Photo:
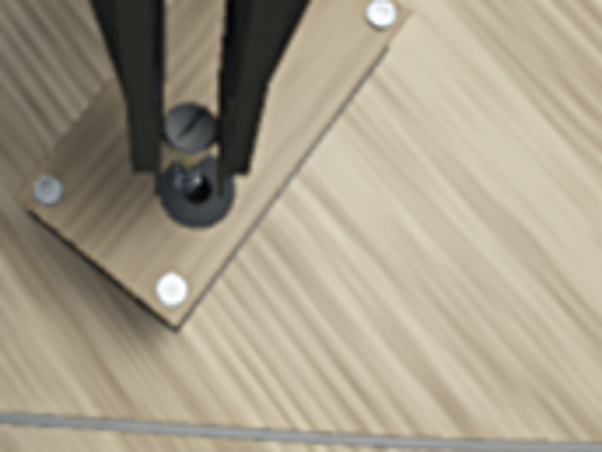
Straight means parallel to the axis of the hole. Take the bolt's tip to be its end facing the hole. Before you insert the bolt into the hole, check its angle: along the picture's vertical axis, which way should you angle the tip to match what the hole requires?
Up

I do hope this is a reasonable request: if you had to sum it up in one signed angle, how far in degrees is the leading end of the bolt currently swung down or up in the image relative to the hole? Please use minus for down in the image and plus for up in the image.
-8°

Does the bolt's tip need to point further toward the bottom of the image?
No

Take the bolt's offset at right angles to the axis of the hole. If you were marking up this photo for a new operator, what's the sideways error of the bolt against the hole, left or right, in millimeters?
Left, 3 mm
